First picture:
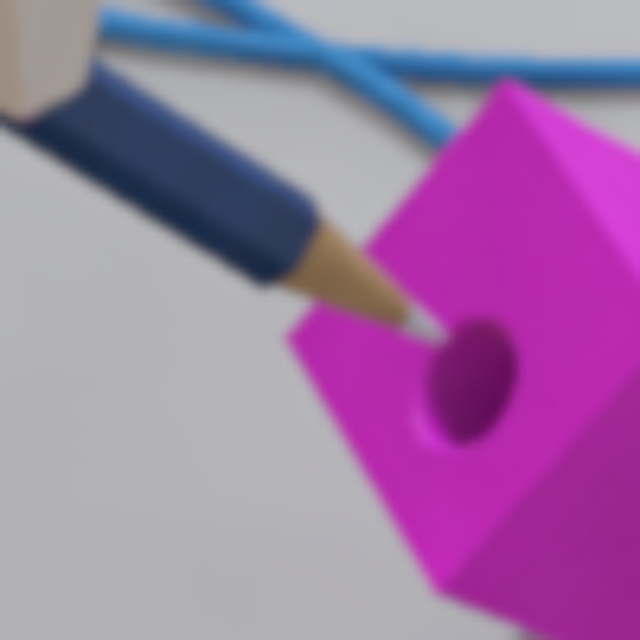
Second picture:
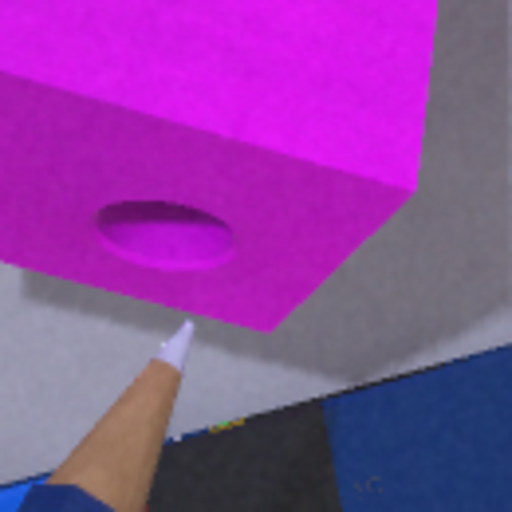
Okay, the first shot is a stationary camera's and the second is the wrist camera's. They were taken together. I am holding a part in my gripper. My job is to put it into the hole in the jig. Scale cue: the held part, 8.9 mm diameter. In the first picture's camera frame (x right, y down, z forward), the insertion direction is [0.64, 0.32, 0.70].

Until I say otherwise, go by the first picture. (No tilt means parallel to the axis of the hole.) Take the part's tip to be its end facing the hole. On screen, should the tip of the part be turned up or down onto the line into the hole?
up
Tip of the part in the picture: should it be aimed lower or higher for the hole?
higher
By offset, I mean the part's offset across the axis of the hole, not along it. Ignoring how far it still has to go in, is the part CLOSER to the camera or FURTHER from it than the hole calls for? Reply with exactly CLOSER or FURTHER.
CLOSER
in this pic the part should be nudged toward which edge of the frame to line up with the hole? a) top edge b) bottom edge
b
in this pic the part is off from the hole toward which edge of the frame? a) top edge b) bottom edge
a
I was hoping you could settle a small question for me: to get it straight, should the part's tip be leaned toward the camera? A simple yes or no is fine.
No
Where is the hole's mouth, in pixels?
[464, 384]
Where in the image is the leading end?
[440, 339]
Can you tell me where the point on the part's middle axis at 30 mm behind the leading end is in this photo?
[149, 156]
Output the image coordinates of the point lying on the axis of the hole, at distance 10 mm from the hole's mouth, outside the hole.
[383, 347]
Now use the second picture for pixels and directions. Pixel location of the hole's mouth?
[164, 236]
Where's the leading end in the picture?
[190, 324]
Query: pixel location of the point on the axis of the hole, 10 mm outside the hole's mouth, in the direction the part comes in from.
[139, 361]
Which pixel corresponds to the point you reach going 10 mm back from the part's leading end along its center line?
[126, 443]
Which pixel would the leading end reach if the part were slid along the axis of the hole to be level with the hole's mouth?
[208, 225]
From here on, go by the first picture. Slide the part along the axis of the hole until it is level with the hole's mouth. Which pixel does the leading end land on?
[504, 368]
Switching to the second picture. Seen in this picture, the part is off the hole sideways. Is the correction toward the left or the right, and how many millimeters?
Toward the left, 3.2 mm
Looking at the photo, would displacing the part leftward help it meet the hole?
Yes
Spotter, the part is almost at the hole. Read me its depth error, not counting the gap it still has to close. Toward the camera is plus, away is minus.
+3.1 mm
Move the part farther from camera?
Yes
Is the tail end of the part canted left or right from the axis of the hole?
Left
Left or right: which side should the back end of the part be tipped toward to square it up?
Right
